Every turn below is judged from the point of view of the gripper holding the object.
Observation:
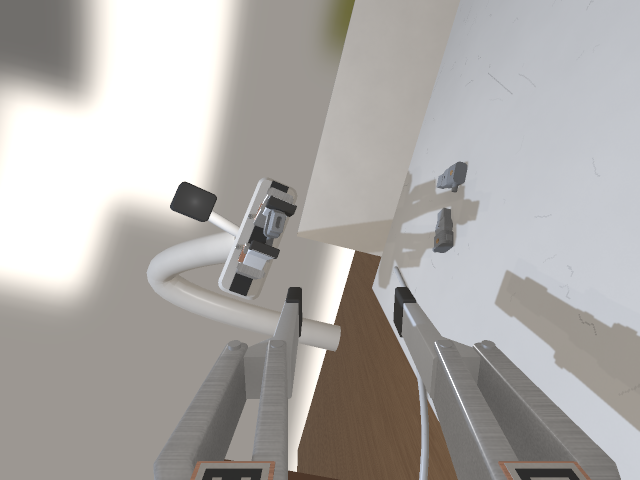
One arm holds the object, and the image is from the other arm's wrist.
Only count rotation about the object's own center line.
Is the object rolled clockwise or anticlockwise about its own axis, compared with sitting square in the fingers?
clockwise
